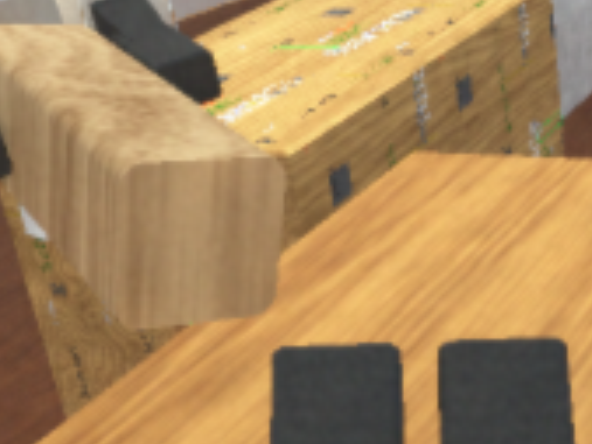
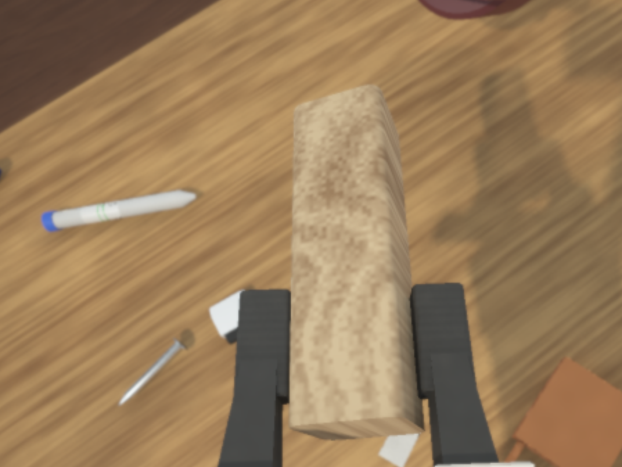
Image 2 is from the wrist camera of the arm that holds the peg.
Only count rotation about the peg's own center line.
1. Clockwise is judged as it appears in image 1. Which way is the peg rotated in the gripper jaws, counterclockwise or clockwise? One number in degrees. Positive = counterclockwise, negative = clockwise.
-18
